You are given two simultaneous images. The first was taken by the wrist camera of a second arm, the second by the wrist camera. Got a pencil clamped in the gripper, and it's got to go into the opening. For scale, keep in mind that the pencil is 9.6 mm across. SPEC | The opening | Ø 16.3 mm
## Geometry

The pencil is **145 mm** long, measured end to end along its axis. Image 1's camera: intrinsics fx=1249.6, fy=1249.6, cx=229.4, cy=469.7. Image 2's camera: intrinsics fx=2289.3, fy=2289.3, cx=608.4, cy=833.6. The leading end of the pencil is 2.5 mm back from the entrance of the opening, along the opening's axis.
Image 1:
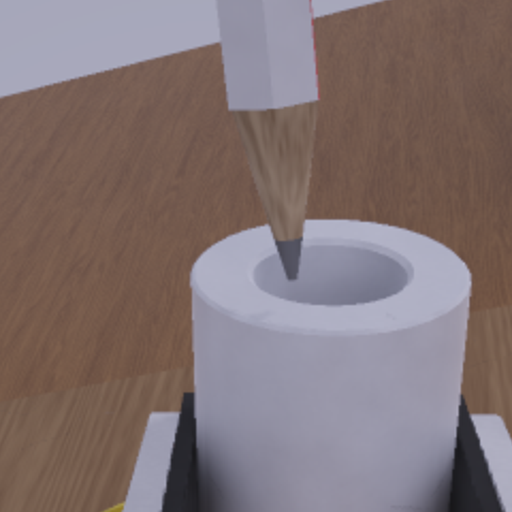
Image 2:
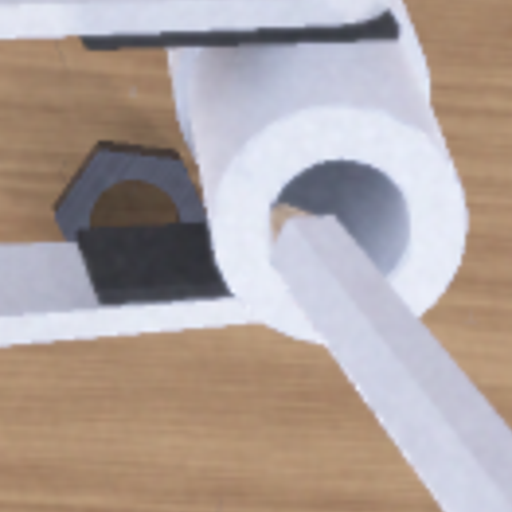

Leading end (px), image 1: (292, 279)
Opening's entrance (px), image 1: (330, 269)
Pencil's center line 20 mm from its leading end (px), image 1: (271, 68)
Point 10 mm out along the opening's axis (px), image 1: (333, 177)
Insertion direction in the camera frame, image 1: [0.01, 0.84, 0.54]
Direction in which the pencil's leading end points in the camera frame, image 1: [0.12, 0.90, 0.41]
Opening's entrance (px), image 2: (341, 229)
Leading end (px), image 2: (273, 205)
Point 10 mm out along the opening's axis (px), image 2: (351, 268)
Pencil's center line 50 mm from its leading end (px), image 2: (398, 368)
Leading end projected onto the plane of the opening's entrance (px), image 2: (271, 196)
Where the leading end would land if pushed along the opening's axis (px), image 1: (292, 302)
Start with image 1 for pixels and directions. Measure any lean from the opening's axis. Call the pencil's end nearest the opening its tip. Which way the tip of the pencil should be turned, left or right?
It should be turned to the left.
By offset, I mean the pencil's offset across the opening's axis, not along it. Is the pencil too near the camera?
Yes
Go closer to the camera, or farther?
Farther.
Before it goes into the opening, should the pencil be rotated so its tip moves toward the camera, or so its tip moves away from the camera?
It should be rotated so its tip moves away from the camera.
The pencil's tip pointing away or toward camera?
toward
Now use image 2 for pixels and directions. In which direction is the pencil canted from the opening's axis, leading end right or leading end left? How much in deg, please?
Left, 9°
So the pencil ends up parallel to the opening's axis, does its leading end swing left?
No
